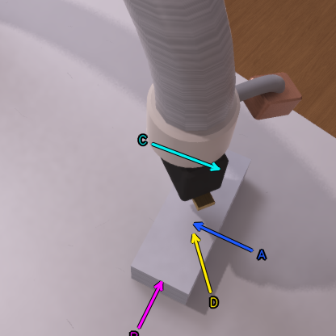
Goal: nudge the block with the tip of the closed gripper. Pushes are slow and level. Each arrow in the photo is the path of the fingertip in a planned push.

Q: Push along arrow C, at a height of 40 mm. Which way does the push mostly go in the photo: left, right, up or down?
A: right

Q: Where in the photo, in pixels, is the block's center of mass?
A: (192, 218)

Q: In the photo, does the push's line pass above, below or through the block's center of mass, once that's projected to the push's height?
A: Above it

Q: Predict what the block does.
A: It slides, and turns clockwise by about 20° (seen from above).
